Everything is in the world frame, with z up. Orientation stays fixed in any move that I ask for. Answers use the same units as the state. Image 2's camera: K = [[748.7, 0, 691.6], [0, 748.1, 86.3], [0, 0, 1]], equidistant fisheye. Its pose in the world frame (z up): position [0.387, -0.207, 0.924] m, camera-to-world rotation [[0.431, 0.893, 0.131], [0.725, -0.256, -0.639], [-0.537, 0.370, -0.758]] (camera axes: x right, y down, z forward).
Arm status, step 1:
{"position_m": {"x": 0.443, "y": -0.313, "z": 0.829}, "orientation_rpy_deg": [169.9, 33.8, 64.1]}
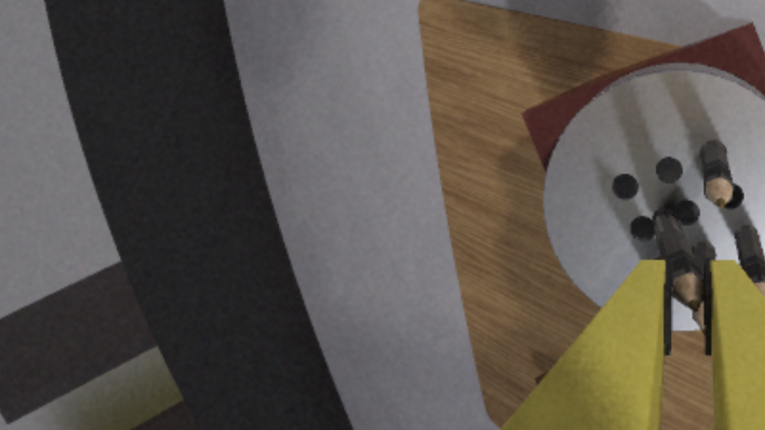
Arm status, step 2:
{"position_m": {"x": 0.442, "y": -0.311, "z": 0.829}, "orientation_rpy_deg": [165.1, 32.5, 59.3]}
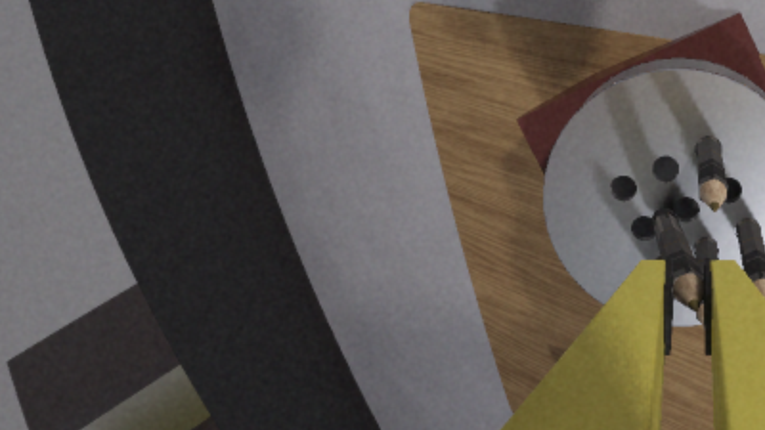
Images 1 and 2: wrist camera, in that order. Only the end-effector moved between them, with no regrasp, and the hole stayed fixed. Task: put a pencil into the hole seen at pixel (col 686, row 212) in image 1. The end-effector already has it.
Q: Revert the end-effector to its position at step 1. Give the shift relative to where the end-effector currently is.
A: {"x": 0.001, "y": -0.002, "z": 0.000}
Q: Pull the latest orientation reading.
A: [165.1, 32.5, 59.3]
